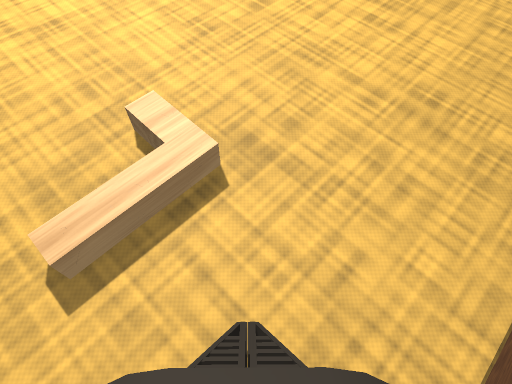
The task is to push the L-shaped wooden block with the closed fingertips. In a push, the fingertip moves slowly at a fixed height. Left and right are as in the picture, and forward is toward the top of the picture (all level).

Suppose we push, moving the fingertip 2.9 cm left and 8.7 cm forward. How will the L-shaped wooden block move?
It slides, and turns counterclockwise by about 20° (seen from above).
